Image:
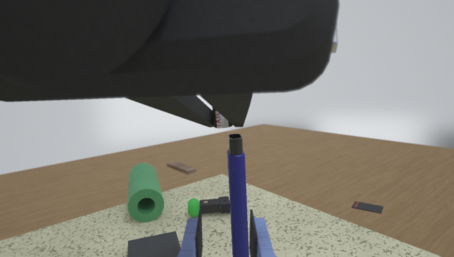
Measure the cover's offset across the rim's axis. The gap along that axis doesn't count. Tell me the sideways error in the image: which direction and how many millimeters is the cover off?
Left, 6 mm
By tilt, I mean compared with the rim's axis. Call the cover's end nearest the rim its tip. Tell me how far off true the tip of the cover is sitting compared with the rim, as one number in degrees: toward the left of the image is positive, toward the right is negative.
-3°
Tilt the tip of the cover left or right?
Left
